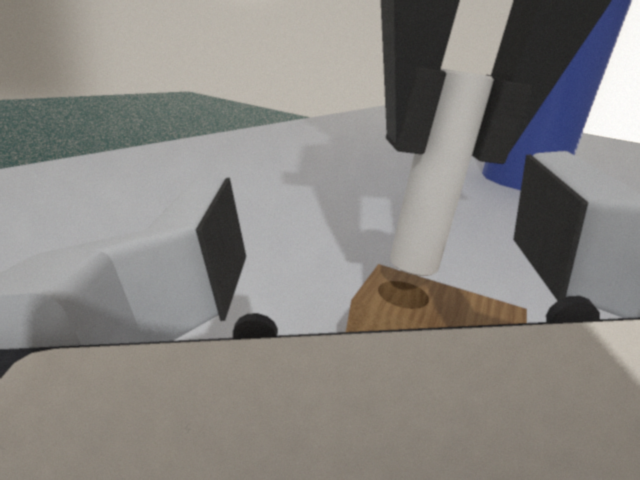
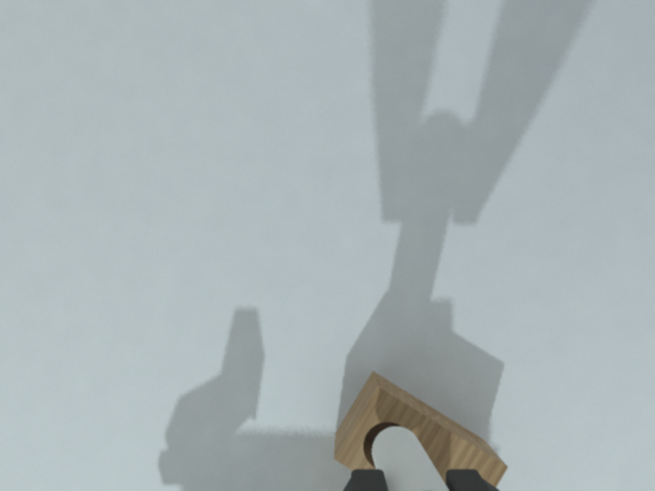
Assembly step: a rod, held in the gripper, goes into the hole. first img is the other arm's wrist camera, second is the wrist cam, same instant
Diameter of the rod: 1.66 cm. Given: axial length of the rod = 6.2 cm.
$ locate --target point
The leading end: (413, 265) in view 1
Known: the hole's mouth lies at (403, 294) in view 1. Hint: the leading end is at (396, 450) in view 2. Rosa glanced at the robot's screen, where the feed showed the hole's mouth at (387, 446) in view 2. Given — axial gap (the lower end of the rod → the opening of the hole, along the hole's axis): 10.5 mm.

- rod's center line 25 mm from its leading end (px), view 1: (431, 195)
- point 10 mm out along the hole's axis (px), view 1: (409, 268)
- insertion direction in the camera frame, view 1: [-0.12, 0.90, 0.42]
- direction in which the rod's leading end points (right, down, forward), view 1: [-0.15, 0.91, 0.39]
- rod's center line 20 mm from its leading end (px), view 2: (404, 469)
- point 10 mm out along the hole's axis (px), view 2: (390, 455)
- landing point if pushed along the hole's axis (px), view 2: (393, 441)
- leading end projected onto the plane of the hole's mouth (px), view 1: (407, 291)
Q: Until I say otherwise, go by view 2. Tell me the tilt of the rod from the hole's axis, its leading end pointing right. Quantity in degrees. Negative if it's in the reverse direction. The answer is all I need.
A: -2
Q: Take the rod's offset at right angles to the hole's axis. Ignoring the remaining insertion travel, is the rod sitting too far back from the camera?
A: No.
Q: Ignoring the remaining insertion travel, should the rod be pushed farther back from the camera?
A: Yes.
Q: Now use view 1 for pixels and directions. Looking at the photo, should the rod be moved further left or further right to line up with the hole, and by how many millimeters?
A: Further left, 1.1 mm
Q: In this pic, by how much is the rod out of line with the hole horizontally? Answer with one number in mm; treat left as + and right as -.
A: -1.1 mm
